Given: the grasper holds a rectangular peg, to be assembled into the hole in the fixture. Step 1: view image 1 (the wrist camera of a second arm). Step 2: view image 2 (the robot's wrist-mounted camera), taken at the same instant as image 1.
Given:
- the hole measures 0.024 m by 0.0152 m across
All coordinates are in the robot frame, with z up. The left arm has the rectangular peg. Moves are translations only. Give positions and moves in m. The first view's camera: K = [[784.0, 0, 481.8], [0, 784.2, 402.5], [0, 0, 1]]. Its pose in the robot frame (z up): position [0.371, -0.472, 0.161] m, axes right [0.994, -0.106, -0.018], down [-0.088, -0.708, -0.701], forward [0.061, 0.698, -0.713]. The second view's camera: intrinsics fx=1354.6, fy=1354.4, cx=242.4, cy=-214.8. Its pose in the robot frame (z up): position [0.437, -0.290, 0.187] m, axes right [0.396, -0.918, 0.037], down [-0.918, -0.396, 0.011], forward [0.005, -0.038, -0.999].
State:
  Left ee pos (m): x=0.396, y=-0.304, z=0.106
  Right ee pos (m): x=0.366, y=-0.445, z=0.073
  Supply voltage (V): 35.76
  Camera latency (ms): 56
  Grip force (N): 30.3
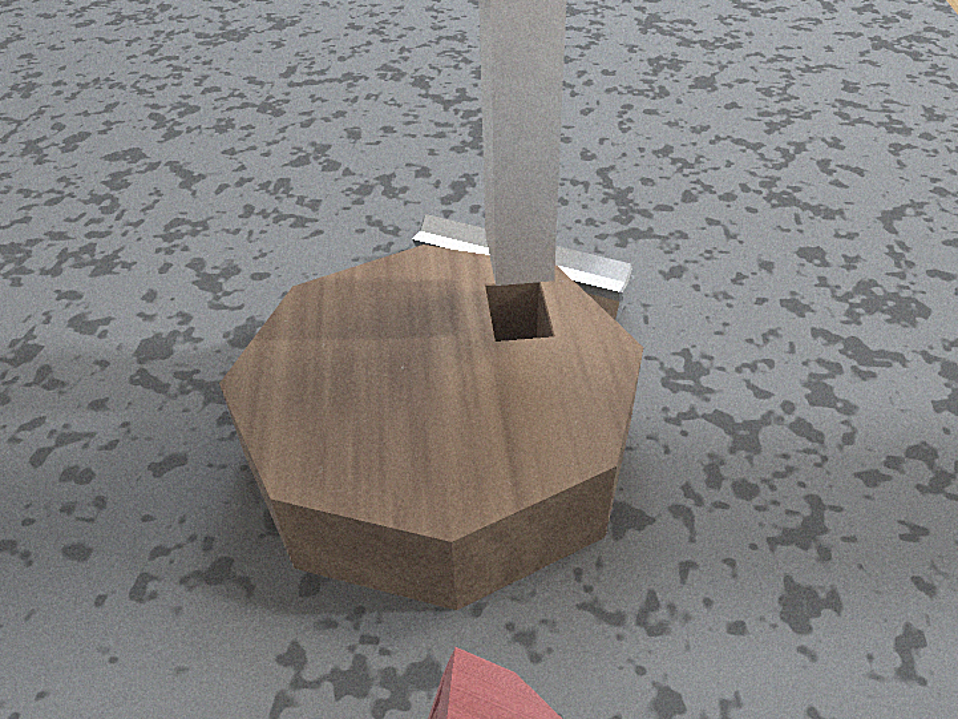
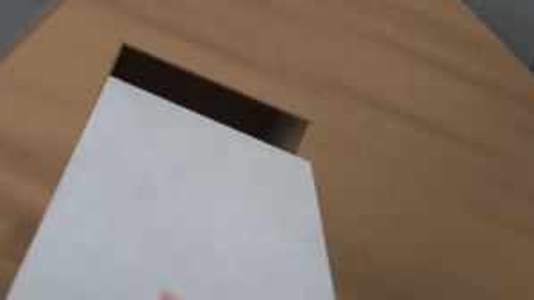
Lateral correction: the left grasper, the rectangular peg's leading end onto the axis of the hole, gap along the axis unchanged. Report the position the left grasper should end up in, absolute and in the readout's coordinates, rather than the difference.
x=0.396, y=-0.305, z=0.106
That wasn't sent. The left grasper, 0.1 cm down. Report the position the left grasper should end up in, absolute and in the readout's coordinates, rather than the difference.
x=0.396, y=-0.304, z=0.105
